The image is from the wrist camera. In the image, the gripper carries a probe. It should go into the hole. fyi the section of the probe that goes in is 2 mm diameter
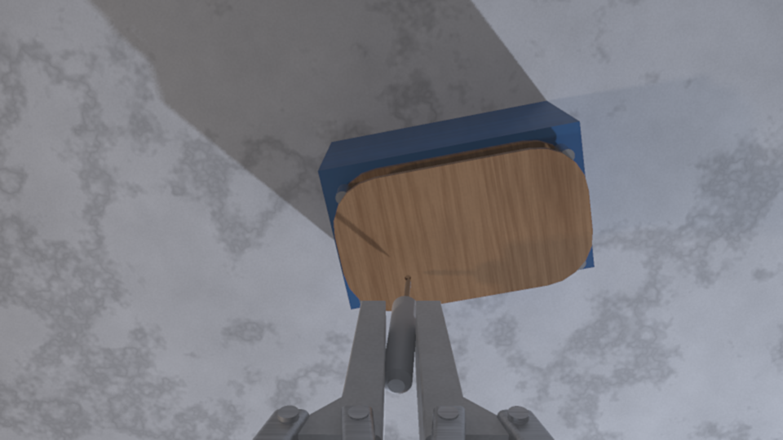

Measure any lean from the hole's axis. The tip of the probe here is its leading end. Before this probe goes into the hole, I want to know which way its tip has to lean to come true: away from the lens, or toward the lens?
Away from the lens
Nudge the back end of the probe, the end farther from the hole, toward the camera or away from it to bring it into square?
Toward the camera
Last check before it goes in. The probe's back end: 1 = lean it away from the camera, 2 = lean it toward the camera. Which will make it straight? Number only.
2
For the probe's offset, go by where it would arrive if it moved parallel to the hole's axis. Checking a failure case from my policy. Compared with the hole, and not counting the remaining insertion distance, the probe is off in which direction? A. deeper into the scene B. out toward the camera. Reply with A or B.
B
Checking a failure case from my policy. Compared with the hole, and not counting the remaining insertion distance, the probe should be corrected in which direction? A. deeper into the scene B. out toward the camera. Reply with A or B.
A
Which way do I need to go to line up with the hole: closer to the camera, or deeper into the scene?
Deeper into the scene.
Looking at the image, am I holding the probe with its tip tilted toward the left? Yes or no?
No
